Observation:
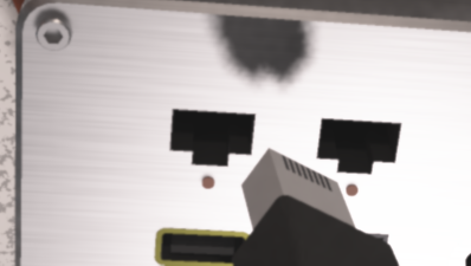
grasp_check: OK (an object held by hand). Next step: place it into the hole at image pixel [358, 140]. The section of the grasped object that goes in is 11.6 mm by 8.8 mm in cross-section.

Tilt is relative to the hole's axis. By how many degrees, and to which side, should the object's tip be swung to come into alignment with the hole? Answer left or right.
8 degrees, right
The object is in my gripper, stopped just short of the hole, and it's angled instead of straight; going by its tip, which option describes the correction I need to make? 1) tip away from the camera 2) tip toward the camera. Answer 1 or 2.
1
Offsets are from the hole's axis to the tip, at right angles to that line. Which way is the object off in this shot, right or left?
It's off to the left.
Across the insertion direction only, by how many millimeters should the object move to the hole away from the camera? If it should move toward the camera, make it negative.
+3.5 mm
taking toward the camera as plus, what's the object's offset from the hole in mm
+3.5 mm
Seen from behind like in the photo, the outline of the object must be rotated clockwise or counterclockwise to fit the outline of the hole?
counterclockwise
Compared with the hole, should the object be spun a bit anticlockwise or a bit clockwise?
anticlockwise
